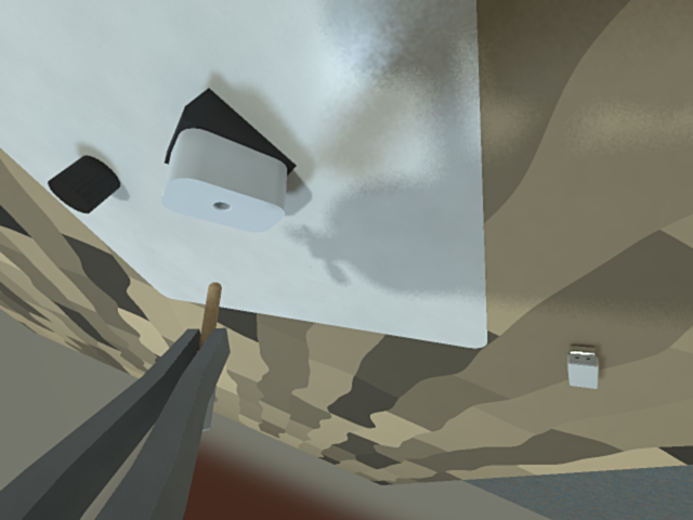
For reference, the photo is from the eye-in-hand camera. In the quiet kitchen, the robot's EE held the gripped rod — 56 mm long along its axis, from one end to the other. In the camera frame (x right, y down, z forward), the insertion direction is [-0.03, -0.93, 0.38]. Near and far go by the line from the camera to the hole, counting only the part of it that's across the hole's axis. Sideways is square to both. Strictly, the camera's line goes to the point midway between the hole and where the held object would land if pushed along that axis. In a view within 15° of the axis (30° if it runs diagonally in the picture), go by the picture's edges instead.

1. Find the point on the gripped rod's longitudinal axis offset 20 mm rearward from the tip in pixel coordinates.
[208, 330]

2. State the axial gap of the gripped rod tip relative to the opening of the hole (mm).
34.4 mm

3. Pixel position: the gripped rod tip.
[216, 282]

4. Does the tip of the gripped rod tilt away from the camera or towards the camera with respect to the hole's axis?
Towards

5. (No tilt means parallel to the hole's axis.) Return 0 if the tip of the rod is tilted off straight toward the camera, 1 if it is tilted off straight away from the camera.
0

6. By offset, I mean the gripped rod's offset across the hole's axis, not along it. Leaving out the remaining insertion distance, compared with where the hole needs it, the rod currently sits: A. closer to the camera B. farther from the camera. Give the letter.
B

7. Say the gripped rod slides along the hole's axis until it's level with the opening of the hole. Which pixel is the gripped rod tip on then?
[225, 210]

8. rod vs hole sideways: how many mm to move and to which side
1.4 mm, left

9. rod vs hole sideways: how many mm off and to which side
1.4 mm, right

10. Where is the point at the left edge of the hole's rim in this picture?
[214, 205]

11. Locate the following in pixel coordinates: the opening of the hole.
[222, 206]

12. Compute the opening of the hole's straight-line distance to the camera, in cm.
16.9 cm

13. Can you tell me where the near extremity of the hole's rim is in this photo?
[222, 203]
